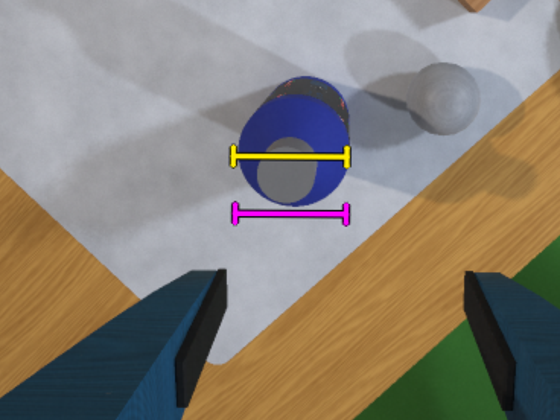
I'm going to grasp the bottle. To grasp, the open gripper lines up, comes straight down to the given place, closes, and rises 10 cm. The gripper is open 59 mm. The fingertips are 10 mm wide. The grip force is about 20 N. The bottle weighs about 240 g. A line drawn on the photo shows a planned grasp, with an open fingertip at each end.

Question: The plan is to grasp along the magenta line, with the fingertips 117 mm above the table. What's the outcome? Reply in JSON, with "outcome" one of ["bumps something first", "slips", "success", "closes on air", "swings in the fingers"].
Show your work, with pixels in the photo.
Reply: Open fingertips: (235, 213) and (346, 214)
Way in: clear.
Between the pads: nothing. They close 8 mm to the side of it.
Answer: {"outcome": "closes on air"}
